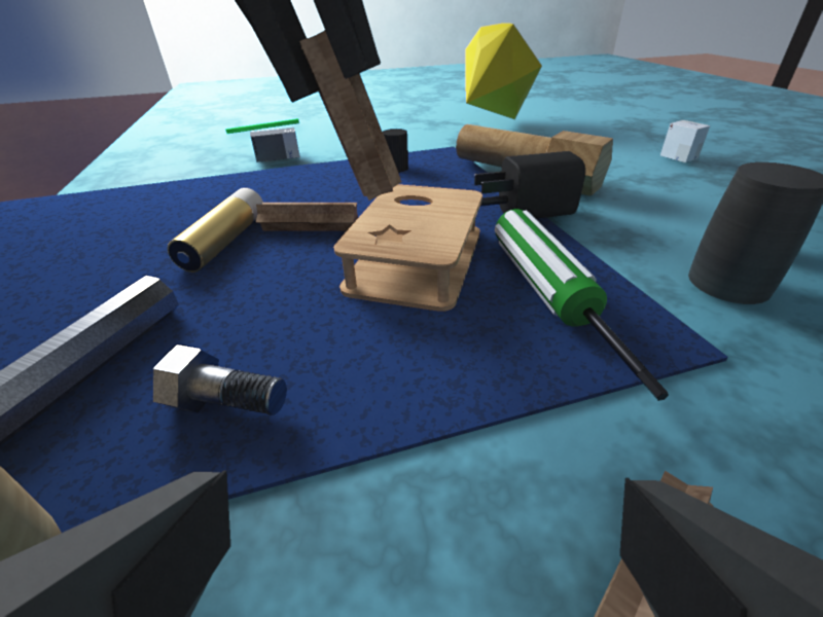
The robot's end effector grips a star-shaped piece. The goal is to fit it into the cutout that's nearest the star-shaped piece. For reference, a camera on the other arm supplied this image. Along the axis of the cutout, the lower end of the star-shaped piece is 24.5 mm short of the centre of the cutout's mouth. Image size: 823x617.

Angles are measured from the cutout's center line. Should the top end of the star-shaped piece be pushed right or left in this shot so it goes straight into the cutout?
Right.
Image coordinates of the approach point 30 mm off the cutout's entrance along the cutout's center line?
(385, 167)
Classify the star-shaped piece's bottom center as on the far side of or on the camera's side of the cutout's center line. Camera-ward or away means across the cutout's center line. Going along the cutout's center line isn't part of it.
Camera's side
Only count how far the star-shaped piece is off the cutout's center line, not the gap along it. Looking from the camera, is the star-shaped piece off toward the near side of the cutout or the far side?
Near side
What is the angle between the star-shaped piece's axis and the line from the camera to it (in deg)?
77
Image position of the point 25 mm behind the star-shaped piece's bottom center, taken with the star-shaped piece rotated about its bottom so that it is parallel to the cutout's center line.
(377, 123)
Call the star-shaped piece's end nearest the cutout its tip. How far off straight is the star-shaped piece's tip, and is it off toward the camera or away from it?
8°, toward the camera
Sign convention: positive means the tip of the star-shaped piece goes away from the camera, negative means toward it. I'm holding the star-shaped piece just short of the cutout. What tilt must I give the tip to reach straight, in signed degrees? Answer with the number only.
8
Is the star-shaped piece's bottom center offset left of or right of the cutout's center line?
Left
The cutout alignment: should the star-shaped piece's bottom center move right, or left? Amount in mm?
1.7 mm right
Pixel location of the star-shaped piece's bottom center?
(382, 191)
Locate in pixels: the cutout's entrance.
(389, 234)
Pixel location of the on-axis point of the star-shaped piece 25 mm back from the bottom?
(355, 126)
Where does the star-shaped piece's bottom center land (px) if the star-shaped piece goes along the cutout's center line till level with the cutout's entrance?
(386, 246)
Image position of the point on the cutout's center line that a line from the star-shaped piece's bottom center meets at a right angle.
(385, 181)
